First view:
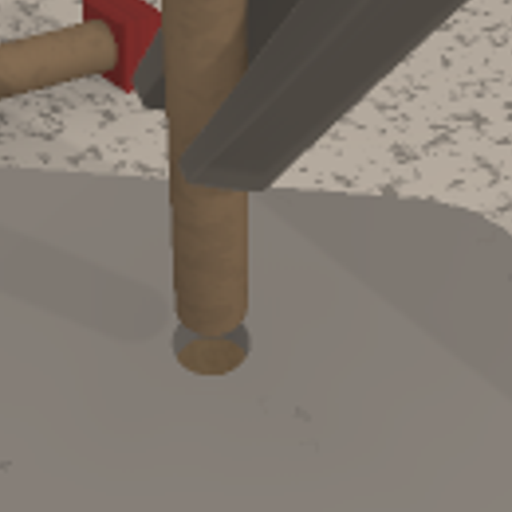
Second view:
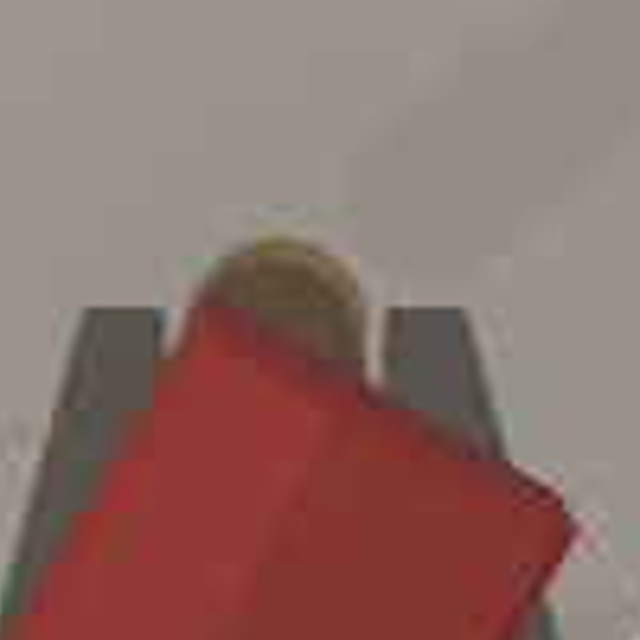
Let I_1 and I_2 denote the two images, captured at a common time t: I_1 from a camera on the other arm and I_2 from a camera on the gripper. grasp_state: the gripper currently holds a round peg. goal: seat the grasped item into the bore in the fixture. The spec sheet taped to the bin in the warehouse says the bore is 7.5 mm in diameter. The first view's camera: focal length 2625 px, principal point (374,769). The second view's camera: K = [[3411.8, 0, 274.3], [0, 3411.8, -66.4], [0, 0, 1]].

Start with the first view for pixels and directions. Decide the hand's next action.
It's lined up and straight, so push it straight in.
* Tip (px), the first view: (211,305)
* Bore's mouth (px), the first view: (211,342)
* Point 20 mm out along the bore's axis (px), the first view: (207,217)
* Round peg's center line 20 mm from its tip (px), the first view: (208,172)
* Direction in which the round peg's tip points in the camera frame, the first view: [-0.04, 0.42, 0.91]
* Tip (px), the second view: (269,346)
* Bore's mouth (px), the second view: (277,329)
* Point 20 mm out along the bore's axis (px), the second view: (277,385)
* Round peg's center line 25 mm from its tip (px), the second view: (273,433)
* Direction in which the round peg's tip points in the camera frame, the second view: [-0.01, 0.01, 1.00]
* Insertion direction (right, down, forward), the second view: [0.00, 0.02, 1.00]
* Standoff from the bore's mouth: 6.6 mm
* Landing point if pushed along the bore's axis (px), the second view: (269,330)
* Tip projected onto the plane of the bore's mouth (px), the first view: (212,345)
